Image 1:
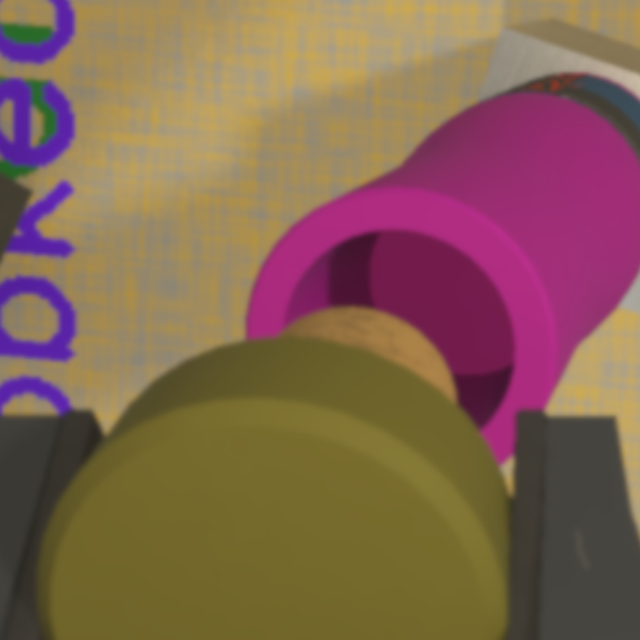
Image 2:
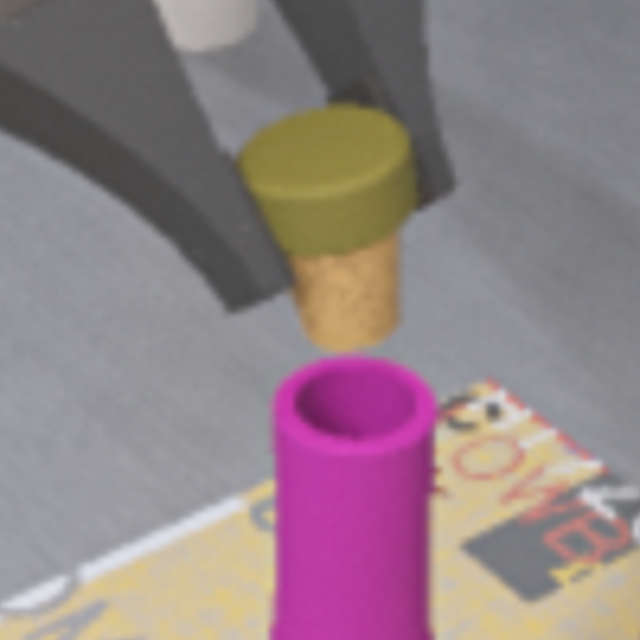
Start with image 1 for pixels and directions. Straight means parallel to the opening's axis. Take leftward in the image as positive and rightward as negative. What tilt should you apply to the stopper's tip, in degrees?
-5.5°
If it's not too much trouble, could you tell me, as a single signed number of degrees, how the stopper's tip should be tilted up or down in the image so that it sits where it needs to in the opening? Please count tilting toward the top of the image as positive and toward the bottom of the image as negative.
-8.2°
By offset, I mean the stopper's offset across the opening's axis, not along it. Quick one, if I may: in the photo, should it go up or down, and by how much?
Up, 1 mm
